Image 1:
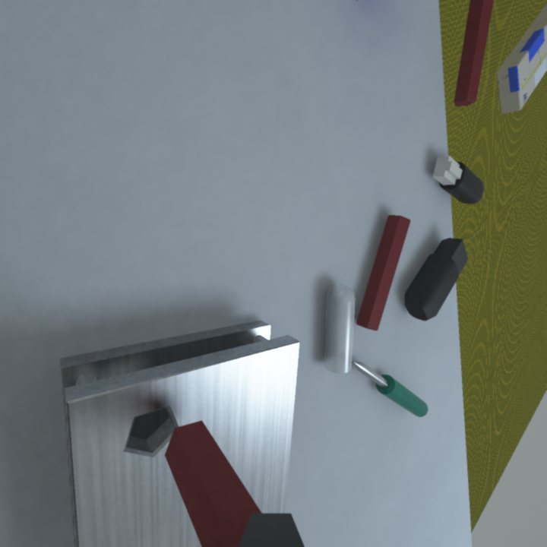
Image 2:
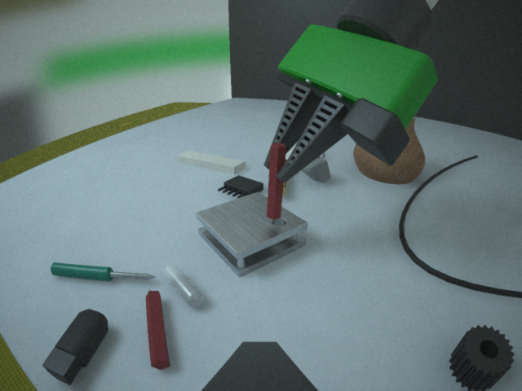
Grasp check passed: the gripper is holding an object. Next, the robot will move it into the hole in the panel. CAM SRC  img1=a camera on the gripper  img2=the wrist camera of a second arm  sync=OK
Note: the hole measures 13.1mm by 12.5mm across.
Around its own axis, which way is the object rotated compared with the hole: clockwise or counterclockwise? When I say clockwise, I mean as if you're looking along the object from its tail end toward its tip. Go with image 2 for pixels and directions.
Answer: clockwise

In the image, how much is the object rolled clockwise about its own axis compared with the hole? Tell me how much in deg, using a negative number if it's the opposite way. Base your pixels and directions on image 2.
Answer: 3

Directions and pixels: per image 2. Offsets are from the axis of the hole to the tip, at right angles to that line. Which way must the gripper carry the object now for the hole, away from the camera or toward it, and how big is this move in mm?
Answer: Away from the camera, 4.0 mm.

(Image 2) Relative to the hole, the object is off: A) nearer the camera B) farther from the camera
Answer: A

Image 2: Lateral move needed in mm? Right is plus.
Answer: 4.9 mm

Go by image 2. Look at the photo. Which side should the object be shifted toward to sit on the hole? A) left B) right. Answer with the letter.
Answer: B

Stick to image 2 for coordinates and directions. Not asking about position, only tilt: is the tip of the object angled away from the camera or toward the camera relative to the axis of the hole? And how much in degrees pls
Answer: toward, 1 degree
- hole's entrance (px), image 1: [153, 432]
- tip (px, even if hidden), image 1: [186, 439]
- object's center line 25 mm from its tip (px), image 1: [228, 519]
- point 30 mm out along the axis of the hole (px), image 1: [199, 525]
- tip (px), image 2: [273, 216]
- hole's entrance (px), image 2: [279, 221]
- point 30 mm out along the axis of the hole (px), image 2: [280, 189]
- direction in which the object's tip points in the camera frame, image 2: [-0.04, 0.90, 0.44]
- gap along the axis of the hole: 7.5 mm
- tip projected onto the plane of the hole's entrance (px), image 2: [273, 224]
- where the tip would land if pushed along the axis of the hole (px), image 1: [176, 423]

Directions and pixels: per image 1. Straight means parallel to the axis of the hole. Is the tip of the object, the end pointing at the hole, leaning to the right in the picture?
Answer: Yes
